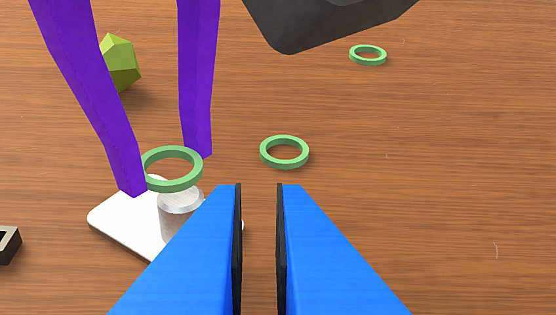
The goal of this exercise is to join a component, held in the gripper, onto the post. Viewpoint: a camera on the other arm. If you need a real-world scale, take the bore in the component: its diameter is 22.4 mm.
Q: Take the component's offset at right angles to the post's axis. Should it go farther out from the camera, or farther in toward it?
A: Farther in toward the camera, 4.2 mm.
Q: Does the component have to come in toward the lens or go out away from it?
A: in
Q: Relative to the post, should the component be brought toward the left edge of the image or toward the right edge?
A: It should be brought toward the right edge.
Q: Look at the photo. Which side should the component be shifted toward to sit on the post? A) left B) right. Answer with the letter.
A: B
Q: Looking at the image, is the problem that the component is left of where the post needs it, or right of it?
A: It's left of it.
